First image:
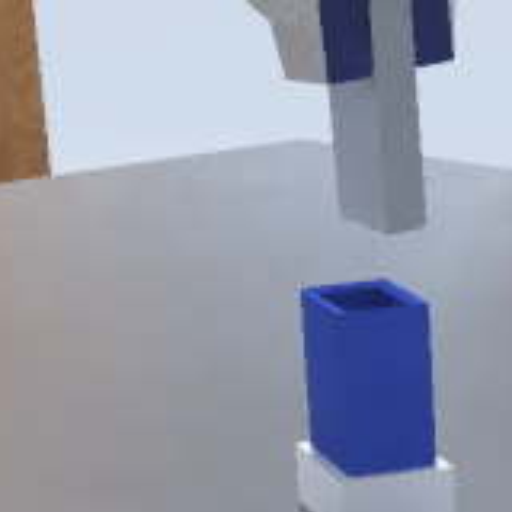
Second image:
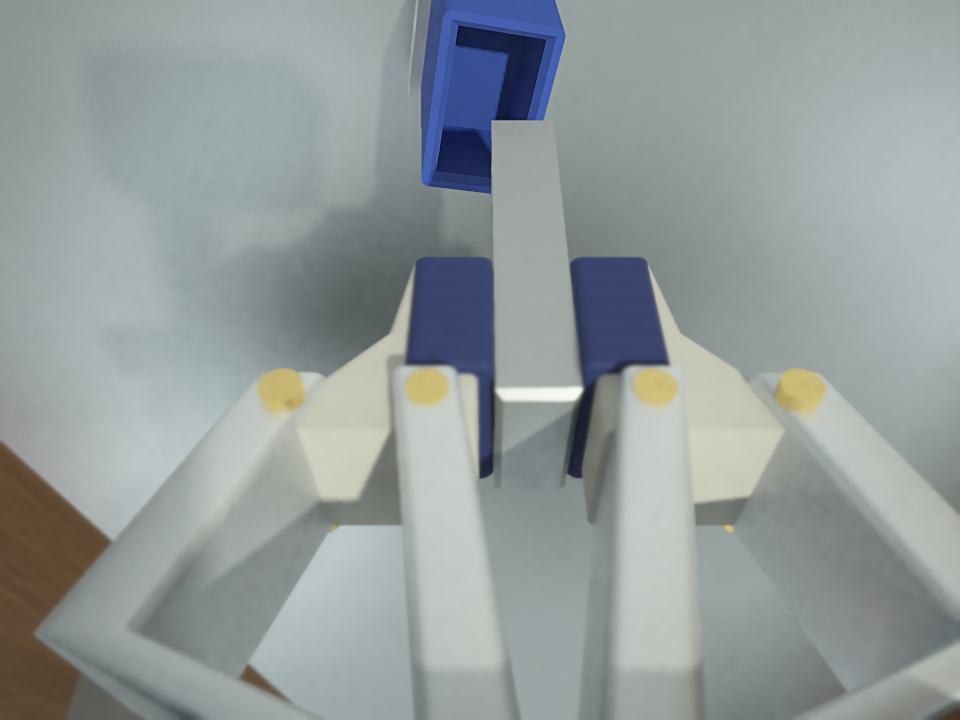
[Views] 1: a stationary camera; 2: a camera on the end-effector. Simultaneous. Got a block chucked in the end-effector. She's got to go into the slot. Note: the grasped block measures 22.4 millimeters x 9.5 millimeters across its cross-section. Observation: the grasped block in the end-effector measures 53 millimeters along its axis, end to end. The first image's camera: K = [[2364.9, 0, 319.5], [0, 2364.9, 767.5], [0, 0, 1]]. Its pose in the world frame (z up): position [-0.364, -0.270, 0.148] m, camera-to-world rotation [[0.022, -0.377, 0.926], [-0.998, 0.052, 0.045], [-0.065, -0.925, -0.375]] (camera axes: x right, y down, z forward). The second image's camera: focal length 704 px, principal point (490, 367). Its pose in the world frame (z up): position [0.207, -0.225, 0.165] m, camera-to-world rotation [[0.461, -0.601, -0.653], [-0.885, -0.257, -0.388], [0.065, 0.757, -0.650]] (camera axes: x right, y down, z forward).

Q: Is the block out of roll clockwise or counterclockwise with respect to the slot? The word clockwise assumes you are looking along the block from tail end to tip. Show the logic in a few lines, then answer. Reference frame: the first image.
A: Across its tip, its midline runs from (366, 226) to (398, 220)
Matched to the slot, that would run from (365, 226) to (400, 220)
So it's rolled about 11° counterclockwise
Final answer: counterclockwise

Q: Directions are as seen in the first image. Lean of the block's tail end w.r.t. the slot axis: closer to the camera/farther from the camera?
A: closer

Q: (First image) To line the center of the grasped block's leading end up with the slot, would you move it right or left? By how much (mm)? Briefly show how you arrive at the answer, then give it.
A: Tip at (382, 223), slot at (363, 295)
Gap along the axis ≈ 15.3 mm
Pushed straight in, it lands at (386, 294)
Its miss has a component of 23.6 px right
Scale that way ≈ 4.59 px/mm
Offset = 23.6 / 4.59 = 5.1 mm
Final answer: left, 5.1 mm

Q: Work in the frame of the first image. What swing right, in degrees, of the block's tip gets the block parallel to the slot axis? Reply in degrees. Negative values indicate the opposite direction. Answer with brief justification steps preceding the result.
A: Tip at (382, 223)
30 mm back along its center line: (371, 81)
If it were straight, that would be at (375, 79)
The difference has a component of 3.8 px left
At about 4.76 px/mm, that's 3.8 / 4.76 = 0.8 mm
Its tail end leans asin(0.8 / 30) = 2° that way, so its tip points right
Final answer: -2

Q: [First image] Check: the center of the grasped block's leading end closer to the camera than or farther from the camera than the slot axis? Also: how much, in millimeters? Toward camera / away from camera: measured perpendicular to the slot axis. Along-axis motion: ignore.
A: closer, 0.6 mm

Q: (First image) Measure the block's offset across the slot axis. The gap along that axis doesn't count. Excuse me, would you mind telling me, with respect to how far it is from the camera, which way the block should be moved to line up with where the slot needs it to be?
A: Farther from the camera

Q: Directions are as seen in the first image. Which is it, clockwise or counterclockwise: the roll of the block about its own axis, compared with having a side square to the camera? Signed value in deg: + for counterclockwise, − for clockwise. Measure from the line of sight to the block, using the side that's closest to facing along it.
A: 27

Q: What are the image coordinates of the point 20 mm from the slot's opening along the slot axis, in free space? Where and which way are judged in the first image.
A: (357, 202)

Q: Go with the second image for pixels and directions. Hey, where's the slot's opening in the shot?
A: (488, 113)

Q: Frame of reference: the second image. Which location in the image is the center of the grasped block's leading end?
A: (519, 176)

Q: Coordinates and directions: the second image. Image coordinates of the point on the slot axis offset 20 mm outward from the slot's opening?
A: (495, 179)

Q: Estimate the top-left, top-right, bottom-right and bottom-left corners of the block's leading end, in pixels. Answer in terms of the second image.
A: (496, 122), (547, 122), (539, 224), (495, 224)

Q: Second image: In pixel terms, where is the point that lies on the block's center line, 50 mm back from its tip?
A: (533, 431)

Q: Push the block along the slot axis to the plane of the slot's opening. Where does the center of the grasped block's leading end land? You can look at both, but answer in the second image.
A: (511, 127)

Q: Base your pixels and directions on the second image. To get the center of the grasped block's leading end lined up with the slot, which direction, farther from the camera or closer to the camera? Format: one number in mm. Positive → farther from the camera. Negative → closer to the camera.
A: -3.5
